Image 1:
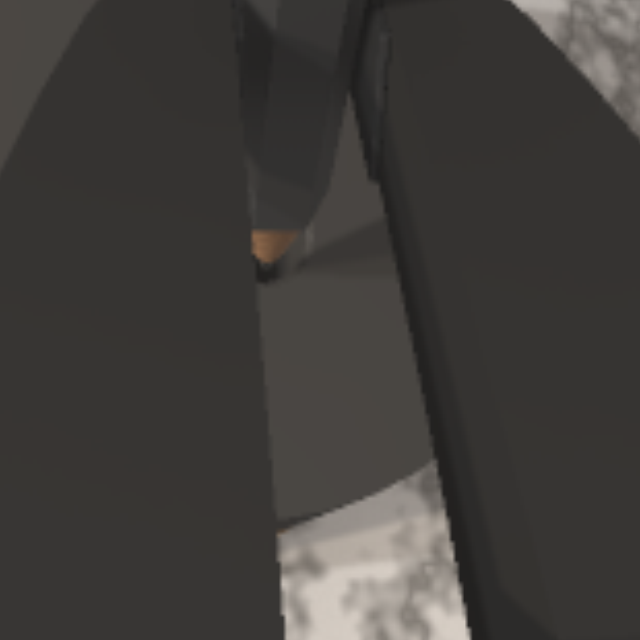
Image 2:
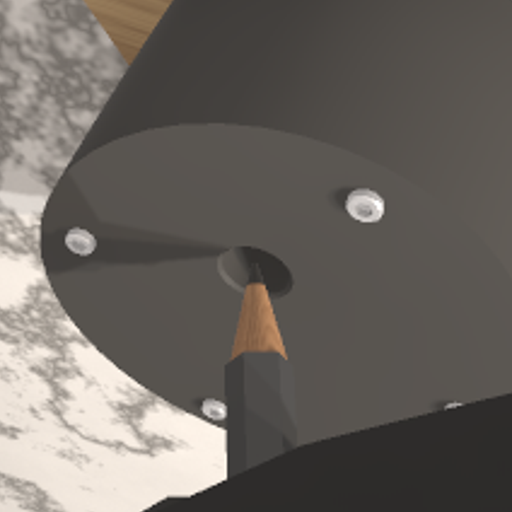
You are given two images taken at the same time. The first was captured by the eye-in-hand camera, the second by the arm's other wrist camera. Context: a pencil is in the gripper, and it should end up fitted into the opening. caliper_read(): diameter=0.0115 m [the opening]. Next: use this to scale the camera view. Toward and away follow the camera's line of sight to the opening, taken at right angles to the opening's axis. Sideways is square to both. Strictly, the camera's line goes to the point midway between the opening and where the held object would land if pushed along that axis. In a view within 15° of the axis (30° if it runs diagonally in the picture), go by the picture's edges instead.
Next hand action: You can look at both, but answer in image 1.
Tilt the pencil's rear end 17 degrees toward the bottom of the picture and 12 degrees away from the viewer, pivoting on its leading end. Shift the pencil 3.4 mm toward the top of the picture and 3.4 mm away from the viewer. Then push it straight in.
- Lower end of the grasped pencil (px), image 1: (265, 265)
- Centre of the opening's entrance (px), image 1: (259, 230)
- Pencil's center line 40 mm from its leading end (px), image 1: (292, 72)
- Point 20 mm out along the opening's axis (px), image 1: (339, 162)
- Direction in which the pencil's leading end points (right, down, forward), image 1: [0.00, 0.51, 0.86]
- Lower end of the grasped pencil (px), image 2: (254, 264)
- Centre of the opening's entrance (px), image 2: (254, 273)
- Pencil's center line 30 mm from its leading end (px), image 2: (261, 442)
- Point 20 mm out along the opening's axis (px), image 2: (215, 371)
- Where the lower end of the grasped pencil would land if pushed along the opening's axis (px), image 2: (258, 255)
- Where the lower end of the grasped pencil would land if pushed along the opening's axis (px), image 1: (258, 271)
